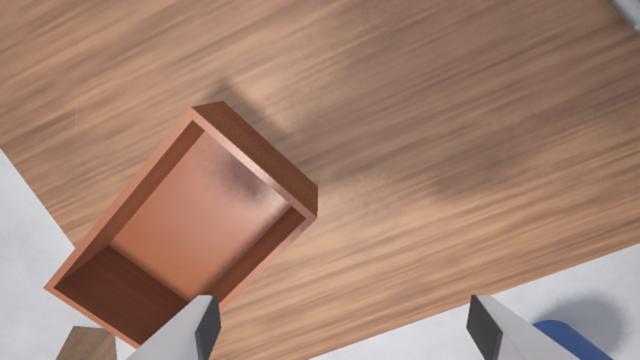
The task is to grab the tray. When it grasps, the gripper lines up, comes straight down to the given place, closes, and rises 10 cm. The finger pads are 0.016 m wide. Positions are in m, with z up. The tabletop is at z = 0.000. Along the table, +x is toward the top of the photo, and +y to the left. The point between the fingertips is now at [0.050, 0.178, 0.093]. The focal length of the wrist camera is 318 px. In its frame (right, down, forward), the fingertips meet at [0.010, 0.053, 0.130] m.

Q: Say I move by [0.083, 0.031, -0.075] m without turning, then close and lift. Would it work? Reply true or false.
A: false

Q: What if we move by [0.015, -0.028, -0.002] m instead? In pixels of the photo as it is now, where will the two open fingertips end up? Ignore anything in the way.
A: [288, 277] and [541, 277]

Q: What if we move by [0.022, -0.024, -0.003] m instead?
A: [276, 259] and [532, 259]

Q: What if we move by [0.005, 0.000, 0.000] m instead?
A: [218, 301] and [469, 301]
